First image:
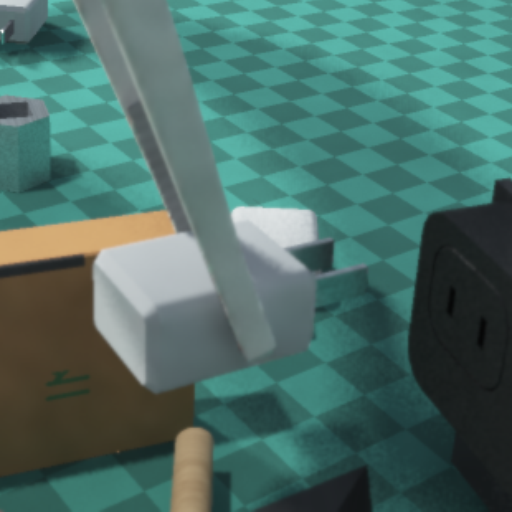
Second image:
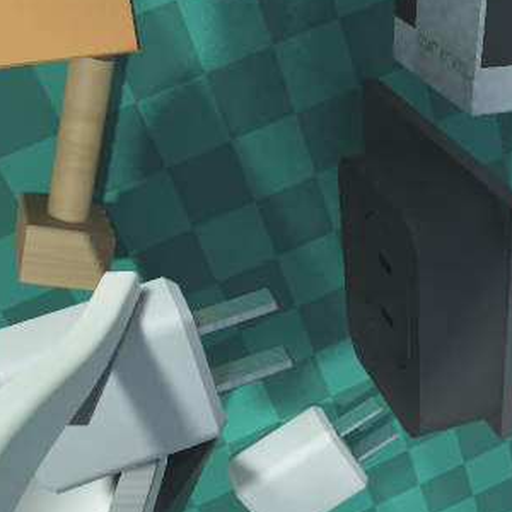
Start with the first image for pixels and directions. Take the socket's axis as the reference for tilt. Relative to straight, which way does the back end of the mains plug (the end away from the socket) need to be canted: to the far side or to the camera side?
Far side

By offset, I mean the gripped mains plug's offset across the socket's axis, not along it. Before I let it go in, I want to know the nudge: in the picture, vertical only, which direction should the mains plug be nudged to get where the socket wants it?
Down

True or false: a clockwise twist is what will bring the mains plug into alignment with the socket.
True

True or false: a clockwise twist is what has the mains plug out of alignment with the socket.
False

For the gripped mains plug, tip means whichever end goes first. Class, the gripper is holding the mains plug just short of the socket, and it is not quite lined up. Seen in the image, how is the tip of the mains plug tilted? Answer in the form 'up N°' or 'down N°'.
up 4°
